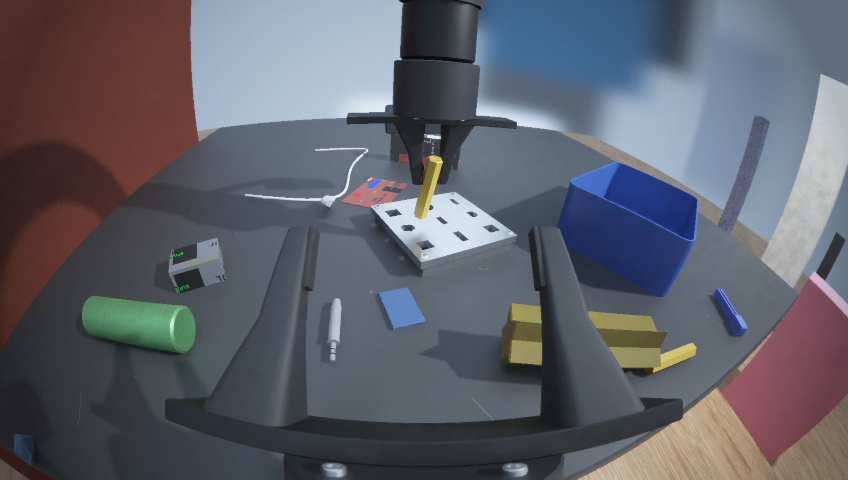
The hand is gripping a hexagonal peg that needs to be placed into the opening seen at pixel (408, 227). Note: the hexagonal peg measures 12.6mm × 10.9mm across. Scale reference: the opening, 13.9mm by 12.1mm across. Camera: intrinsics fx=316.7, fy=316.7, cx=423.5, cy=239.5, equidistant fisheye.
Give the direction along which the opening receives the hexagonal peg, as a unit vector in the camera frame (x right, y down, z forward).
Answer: [-0.08, 0.85, 0.53]
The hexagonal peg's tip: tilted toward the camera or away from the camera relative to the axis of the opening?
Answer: away
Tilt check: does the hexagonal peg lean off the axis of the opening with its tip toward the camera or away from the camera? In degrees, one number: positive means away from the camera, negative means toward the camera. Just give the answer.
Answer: 12
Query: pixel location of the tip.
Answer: x=420, y=215
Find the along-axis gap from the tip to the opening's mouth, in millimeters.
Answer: 10.6 mm
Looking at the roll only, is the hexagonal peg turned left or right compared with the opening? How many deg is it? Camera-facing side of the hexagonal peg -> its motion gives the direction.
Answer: Hard to tell from this view: probably between 29° left and 5° right. I'd look again from closer, or from another side.
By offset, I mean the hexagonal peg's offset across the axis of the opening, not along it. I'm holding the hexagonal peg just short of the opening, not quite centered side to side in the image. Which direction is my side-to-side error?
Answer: Rightward.
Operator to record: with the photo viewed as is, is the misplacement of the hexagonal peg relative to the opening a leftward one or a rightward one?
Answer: Rightward
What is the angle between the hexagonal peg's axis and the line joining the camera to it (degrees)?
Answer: 51°
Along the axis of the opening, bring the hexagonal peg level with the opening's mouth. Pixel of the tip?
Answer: x=419, y=225
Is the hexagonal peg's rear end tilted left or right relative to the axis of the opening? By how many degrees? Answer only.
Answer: right, 8°
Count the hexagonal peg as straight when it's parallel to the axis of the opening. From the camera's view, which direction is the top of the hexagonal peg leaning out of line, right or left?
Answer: Right
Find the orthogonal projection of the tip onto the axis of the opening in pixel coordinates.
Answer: x=408, y=217
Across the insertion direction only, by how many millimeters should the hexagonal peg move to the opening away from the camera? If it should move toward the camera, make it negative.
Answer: -5.0 mm
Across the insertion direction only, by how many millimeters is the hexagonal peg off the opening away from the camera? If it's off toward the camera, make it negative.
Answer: +5.0 mm
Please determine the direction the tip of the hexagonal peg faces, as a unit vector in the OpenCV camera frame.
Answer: [-0.21, 0.70, 0.68]
